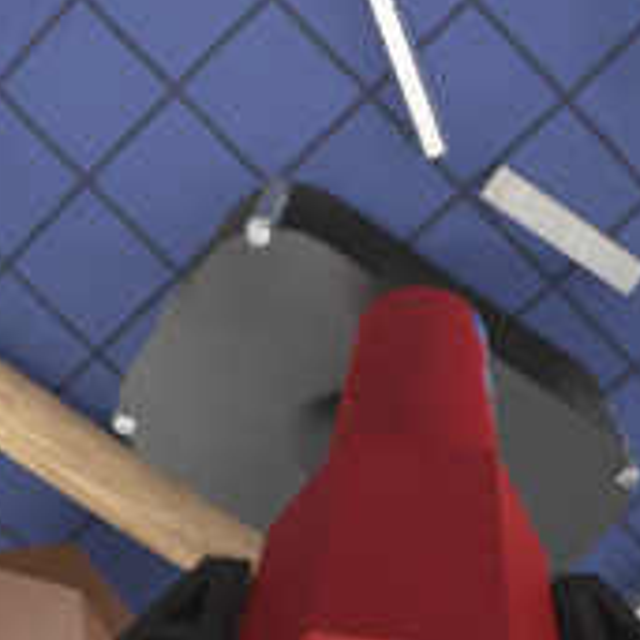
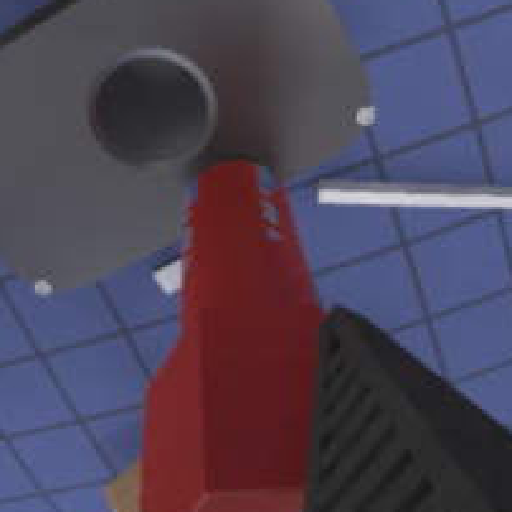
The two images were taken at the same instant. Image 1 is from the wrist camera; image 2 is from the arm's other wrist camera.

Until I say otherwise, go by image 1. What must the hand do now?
Tilt the held peg's rear end 2.6° right, pivoting on its tip. Shift the held peg 0.0112 m left and 0.0256 m away from the camera. Then slide it straight in.
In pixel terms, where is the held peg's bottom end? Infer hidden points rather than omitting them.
[420, 343]
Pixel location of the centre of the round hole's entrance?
[359, 446]
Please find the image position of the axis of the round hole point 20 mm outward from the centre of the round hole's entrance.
[356, 500]
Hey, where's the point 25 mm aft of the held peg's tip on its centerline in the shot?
[417, 403]
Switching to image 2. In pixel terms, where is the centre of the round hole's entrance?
[151, 111]
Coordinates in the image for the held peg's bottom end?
[235, 207]
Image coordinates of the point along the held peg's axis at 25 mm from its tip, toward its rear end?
[242, 260]
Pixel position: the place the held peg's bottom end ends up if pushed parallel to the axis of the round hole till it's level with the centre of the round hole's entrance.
[234, 194]
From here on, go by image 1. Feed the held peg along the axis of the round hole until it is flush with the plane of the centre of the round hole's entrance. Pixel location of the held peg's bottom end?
[420, 330]
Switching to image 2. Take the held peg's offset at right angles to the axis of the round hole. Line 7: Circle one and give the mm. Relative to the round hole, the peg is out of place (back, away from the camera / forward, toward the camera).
Back, away from the camera, 19.3 mm
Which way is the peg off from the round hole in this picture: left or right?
right
